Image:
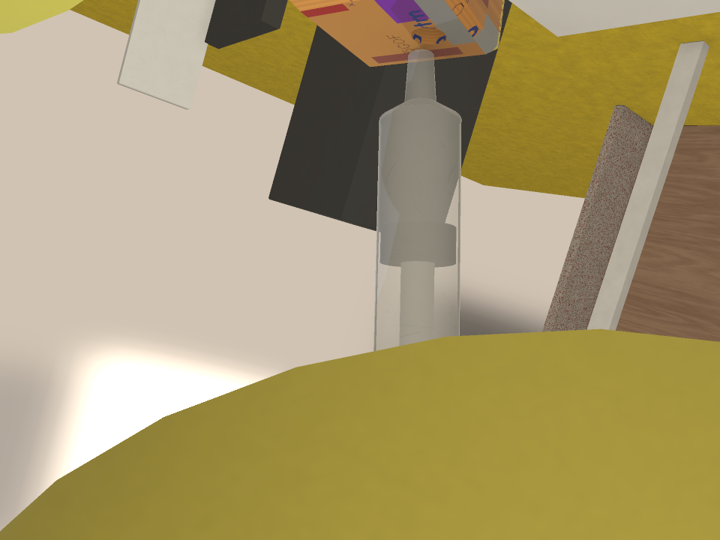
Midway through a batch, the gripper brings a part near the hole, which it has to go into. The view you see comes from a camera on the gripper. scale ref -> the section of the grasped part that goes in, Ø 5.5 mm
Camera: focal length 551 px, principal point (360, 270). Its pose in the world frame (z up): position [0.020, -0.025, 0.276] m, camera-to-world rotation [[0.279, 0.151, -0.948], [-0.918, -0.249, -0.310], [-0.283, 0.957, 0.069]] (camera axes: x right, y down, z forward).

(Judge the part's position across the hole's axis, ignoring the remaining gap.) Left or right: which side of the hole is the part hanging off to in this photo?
left

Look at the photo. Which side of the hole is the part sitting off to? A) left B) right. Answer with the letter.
A

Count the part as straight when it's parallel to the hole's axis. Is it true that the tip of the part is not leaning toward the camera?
Yes

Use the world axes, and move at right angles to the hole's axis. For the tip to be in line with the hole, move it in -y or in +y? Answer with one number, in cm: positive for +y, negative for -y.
0.17

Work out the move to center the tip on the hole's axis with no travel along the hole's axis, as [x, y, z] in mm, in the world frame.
[6.6, 1.7, -0.7]

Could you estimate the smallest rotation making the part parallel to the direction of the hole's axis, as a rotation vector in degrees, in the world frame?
[-4, -7, 0]

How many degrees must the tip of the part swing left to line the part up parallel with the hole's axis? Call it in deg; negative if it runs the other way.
-6

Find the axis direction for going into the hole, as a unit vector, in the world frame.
[-0.13, 0.12, -0.98]

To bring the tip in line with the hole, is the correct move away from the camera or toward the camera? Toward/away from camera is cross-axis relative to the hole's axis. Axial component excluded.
Toward

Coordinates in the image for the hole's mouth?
(428, 36)

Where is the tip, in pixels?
(421, 55)

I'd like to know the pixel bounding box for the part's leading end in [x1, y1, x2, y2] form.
[408, 49, 433, 61]

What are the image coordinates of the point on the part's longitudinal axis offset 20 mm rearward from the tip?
(419, 166)

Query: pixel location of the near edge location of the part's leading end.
(421, 49)

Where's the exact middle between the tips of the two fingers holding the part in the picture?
(413, 385)

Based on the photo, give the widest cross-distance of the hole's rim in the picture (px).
36

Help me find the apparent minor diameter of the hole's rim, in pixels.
16

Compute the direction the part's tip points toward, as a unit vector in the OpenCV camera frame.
[0.03, -0.99, 0.11]

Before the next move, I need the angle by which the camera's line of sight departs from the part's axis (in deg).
62

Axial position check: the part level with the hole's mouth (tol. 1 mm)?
Yes

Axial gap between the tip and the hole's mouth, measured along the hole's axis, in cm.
0.04 cm

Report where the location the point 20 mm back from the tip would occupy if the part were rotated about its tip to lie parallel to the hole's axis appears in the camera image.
(406, 168)

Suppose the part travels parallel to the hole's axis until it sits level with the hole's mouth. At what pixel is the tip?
(421, 53)
